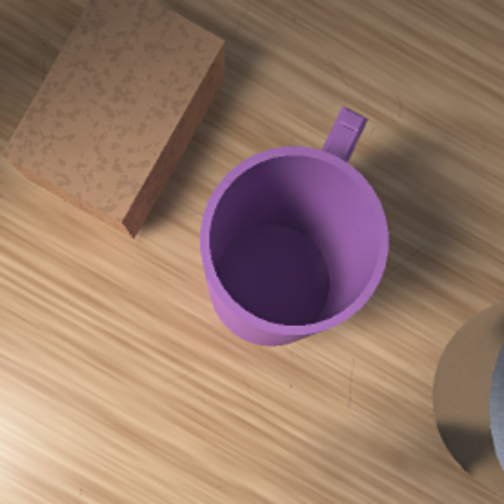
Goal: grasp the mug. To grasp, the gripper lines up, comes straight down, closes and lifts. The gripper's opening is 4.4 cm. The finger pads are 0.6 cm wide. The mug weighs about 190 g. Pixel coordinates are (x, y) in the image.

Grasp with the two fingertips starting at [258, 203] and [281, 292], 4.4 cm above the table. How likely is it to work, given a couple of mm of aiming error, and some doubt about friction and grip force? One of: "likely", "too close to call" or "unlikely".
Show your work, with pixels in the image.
Way in: a finger hits the mug at [271, 149].
Answer: unlikely
